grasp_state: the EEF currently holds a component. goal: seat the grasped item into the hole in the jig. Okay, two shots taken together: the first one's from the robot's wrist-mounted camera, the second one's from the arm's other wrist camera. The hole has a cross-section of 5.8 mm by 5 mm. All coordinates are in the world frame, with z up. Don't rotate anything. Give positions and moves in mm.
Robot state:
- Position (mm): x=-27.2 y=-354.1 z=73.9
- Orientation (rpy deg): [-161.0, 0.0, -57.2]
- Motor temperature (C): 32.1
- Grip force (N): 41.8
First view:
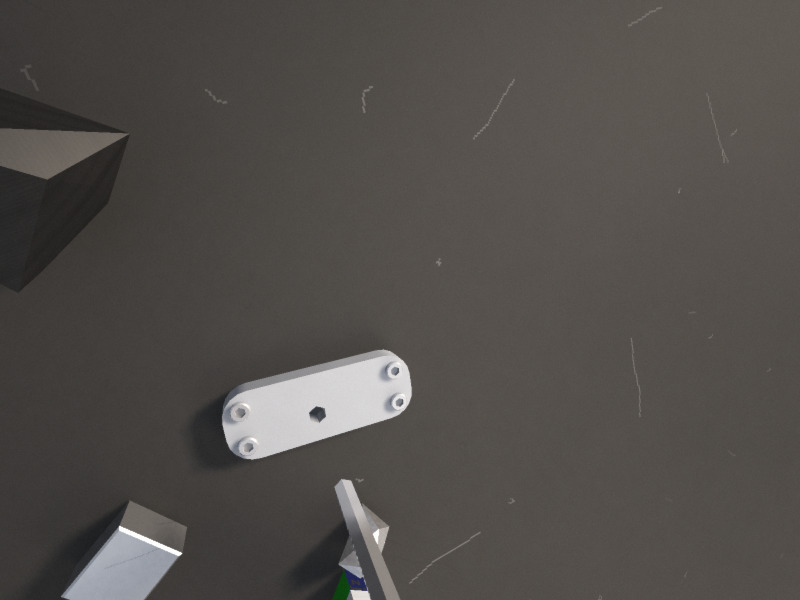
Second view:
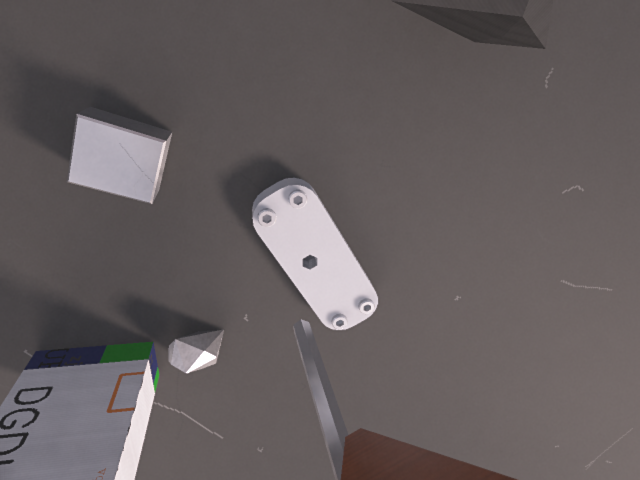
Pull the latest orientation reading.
[-161.0, 0.0, -57.2]
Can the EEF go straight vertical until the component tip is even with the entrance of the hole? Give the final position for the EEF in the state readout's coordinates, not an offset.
x=-27.2 y=-354.1 z=44.7
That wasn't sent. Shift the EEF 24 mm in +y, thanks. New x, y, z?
x=-27.2 y=-330.1 z=73.9
